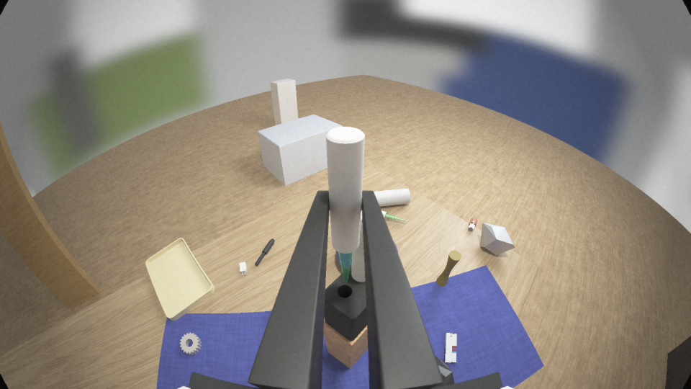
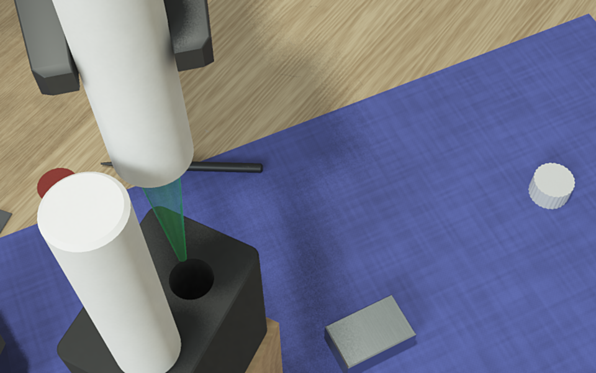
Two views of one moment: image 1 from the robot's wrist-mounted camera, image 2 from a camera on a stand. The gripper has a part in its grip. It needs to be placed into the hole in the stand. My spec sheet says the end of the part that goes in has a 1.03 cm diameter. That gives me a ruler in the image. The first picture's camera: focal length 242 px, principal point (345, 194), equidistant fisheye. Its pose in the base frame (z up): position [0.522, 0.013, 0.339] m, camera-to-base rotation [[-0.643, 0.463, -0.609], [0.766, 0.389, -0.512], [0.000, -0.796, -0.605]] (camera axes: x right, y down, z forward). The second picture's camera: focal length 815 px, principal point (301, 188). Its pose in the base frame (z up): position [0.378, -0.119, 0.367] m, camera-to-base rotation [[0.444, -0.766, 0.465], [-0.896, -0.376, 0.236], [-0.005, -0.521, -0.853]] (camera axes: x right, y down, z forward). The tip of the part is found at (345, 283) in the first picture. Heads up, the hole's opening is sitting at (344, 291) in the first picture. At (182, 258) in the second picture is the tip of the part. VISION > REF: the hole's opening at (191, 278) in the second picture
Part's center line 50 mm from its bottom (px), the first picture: (345, 239)
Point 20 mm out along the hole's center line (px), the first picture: (344, 278)
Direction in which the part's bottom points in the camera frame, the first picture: [0.00, 0.79, 0.61]
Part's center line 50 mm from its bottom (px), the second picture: (150, 145)
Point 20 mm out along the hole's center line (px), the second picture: (181, 244)
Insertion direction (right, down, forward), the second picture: [0.01, 0.52, 0.85]
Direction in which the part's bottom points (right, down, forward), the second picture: [0.01, 0.53, 0.85]
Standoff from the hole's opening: 13 mm
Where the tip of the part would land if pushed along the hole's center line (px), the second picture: (188, 279)
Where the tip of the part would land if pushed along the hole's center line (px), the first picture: (345, 291)
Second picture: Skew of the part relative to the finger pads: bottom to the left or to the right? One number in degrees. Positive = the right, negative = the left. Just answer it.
0
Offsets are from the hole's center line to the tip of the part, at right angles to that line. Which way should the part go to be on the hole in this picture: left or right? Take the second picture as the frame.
right
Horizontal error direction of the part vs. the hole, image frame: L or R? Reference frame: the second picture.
L
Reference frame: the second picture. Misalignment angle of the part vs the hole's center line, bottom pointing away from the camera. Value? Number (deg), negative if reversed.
0
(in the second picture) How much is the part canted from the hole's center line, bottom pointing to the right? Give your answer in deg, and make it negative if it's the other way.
0
